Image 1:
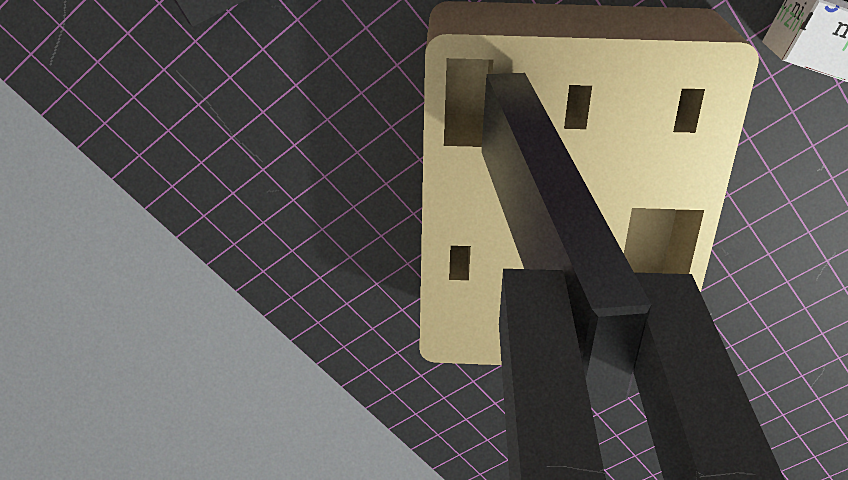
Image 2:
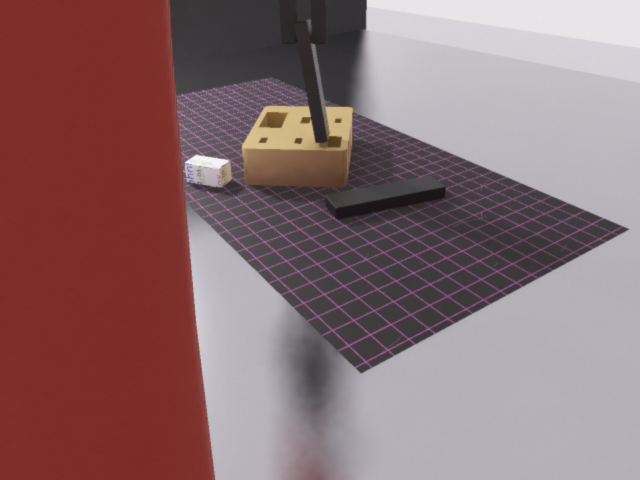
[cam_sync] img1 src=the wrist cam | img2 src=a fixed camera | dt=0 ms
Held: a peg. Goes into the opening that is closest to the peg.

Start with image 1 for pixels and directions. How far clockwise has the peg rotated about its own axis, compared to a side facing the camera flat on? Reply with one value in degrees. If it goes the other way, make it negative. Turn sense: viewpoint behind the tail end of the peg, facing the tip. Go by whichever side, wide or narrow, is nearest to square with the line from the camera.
25
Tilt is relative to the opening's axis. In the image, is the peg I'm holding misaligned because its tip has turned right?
No
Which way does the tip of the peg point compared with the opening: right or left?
Left
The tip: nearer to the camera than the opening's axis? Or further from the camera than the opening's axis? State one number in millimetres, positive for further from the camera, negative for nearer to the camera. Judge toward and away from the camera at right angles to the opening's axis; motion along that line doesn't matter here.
2.7
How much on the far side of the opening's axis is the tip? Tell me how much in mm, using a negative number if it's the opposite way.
2.7
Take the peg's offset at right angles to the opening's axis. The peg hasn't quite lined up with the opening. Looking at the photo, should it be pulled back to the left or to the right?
It should be pulled back to the left.
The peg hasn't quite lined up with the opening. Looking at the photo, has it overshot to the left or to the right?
It has overshot to the right.
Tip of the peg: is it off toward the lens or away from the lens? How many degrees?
Toward the lens, 6°
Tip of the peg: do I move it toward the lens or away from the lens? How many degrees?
Away from the lens, 6°
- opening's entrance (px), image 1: (467, 104)
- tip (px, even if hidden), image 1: (501, 111)
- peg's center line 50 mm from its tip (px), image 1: (543, 204)
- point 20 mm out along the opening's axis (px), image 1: (468, 130)
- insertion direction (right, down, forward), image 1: [0.04, -0.52, 0.85]
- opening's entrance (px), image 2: (333, 141)
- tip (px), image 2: (323, 138)
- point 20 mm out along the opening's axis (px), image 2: (333, 120)
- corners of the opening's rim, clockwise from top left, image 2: (327, 136), (342, 136), (340, 147), (325, 147)
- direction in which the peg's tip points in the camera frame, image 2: [0.17, 0.90, 0.40]
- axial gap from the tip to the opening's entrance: 1.9 mm
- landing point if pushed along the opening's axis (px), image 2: (323, 140)
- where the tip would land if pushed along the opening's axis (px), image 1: (501, 109)
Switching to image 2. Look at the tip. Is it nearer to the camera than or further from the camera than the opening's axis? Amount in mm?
further, 2.2 mm
